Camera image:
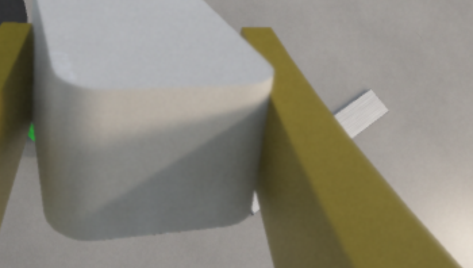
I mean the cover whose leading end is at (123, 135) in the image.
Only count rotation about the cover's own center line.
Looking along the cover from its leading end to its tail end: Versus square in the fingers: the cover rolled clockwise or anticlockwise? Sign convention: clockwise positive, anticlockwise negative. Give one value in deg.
14

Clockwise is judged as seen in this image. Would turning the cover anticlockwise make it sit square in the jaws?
no

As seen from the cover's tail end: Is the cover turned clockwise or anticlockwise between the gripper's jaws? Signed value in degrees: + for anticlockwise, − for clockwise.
14

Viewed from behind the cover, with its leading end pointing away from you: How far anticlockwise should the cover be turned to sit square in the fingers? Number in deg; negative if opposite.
-14
